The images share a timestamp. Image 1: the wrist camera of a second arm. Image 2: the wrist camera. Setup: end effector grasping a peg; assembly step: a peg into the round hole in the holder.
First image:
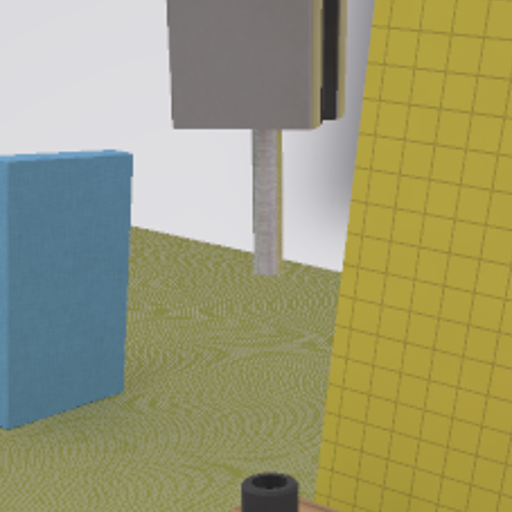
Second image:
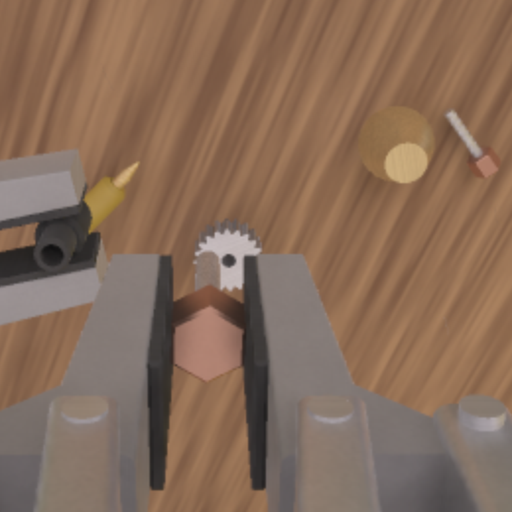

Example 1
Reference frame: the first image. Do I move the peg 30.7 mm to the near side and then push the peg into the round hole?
Yes. It's already straight, so go ahead.
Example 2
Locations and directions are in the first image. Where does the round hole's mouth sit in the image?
(269, 481)
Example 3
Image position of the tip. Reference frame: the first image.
(268, 272)
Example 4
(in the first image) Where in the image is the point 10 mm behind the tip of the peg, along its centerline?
(267, 198)
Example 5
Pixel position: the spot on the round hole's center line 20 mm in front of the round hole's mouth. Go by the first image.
(268, 319)
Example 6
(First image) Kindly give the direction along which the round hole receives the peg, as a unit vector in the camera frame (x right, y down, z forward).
[0.01, 0.92, 0.39]
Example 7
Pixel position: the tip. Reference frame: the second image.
(207, 262)
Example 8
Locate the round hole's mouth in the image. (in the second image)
(52, 255)
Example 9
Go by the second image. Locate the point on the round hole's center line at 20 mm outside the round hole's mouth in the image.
(34, 296)
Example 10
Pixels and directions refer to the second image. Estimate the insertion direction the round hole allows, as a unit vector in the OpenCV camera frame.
[-0.02, -0.35, 0.94]
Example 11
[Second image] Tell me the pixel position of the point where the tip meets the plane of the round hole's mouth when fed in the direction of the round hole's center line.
(208, 224)
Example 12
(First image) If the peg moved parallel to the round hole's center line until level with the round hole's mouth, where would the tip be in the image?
(269, 405)
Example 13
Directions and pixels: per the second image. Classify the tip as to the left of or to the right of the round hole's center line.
right
